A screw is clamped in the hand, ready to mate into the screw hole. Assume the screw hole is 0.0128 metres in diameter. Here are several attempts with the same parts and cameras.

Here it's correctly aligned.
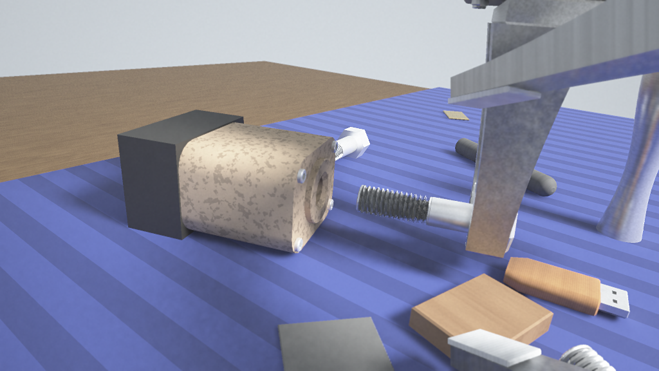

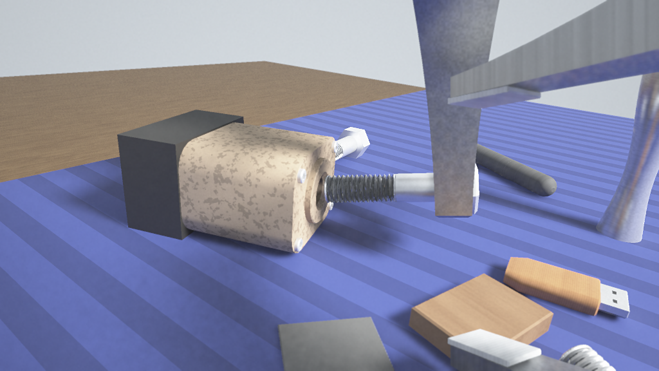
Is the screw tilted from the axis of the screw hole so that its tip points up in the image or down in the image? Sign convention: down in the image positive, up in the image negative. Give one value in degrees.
+11

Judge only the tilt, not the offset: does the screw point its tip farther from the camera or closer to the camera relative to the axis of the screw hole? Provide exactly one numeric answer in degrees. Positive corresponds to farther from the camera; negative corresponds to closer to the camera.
-1

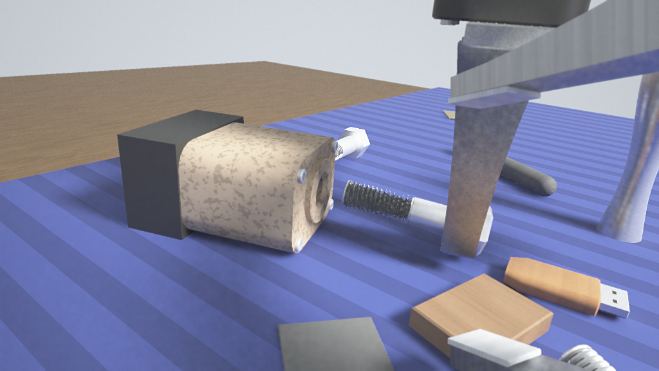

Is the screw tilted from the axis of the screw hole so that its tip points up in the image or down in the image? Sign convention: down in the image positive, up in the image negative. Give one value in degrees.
-5

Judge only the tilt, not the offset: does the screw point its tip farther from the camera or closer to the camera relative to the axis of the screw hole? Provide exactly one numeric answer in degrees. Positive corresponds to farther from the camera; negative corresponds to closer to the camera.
-4

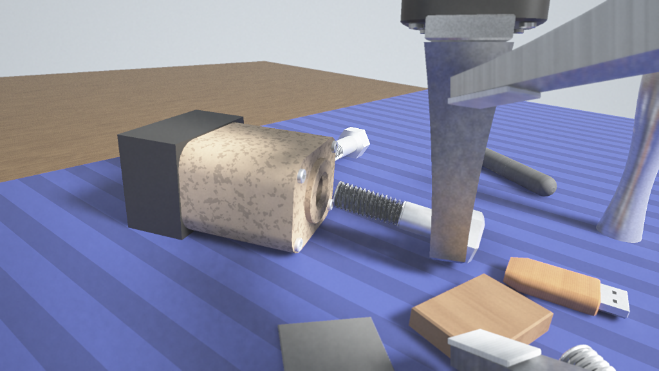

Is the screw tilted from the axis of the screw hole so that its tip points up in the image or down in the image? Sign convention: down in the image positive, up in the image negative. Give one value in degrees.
-7

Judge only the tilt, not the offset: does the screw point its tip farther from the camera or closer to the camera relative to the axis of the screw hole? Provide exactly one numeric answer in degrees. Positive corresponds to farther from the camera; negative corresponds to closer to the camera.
-3
